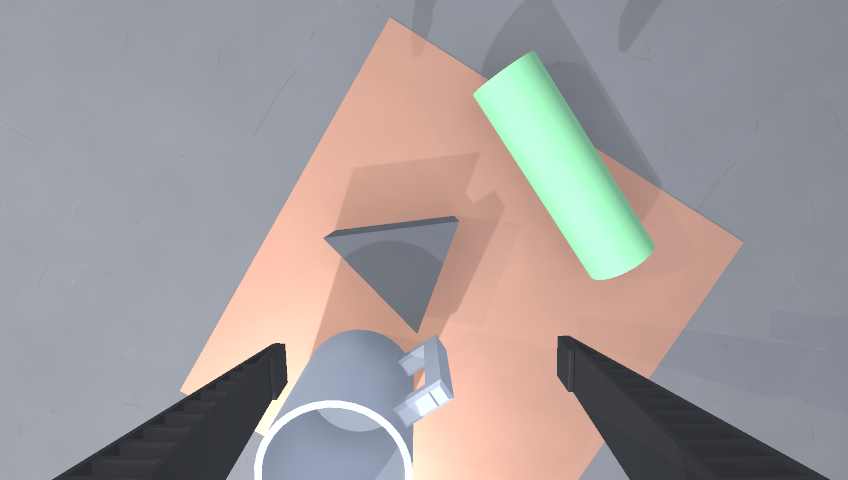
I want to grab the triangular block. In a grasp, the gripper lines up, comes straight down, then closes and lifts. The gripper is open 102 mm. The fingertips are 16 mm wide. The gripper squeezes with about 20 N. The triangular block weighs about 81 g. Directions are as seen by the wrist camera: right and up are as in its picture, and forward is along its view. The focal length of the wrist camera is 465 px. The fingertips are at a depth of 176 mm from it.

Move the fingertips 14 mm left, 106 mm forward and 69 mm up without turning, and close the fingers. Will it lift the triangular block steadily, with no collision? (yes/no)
no

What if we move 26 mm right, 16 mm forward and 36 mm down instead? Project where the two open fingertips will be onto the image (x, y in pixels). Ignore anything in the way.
(361, 439) and (608, 432)

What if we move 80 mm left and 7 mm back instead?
(60, 368) and (343, 360)

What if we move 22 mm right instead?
(344, 362) and (613, 355)

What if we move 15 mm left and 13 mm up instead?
(247, 328) and (517, 321)
